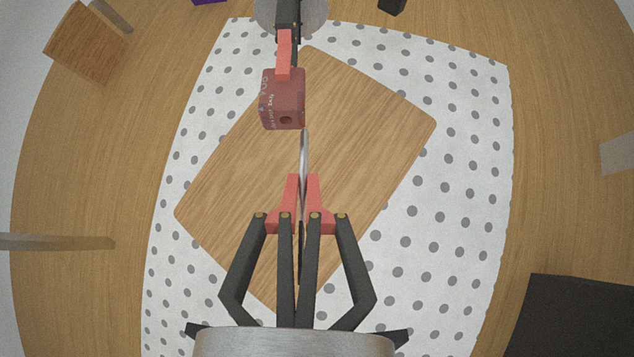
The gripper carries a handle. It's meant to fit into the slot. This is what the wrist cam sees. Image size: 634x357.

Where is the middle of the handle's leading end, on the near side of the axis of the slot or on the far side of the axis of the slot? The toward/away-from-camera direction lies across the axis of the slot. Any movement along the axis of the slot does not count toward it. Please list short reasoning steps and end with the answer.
Leading end at [304, 130], slot at [285, 120]
Gap along the axis ≈ 1.5 mm
Pushed straight in, it lands at [304, 128]
Its miss has a component of 8.0 px to the far side
Scale that way ≈ 0.65 px/mm
Offset = 8.0 / 0.65 = 12.3 mm
=> Far side
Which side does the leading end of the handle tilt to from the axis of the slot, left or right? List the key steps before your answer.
Leading end at [304, 130]
50 mm back along its center line: [302, 190]
If it were straight, that would be at [304, 192]
The difference has a component of 2.2 px left
At about 1.41 px/mm, that's 2.2 / 1.41 = 1.6 mm
Its back end leans asin(1.6 / 50) = 2° that way, so its leading end points right
=> Right
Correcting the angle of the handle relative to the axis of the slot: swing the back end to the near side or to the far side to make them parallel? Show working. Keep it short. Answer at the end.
If it were straight, the handle would be seen about 61° from end-on
It's seen about 57° from end-on
Its back end leans 61 - 57 = 4° to the near side, so its leading end points to the far side
=> Far side
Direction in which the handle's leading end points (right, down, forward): [0.01, -0.93, 0.36]
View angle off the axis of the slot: 59°
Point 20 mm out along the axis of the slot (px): [284, 144]
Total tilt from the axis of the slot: 4°
